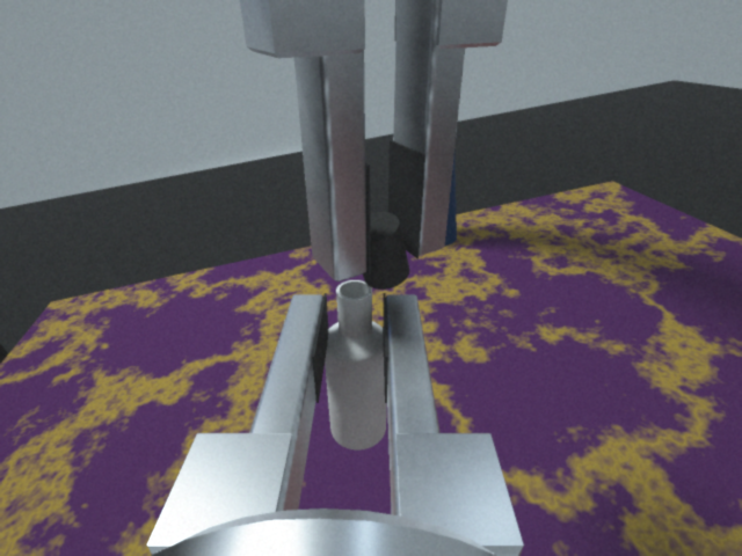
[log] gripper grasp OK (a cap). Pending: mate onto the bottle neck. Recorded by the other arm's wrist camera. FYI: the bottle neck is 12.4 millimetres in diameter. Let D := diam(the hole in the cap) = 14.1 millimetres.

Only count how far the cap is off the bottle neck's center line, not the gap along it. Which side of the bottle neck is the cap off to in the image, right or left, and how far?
Right, 11.6 mm
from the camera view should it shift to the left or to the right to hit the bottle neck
to the left
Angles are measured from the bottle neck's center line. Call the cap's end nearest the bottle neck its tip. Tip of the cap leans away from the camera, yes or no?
Yes
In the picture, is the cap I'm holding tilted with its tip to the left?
No
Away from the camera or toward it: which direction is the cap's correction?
Toward the camera.
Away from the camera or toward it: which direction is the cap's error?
Away from the camera.
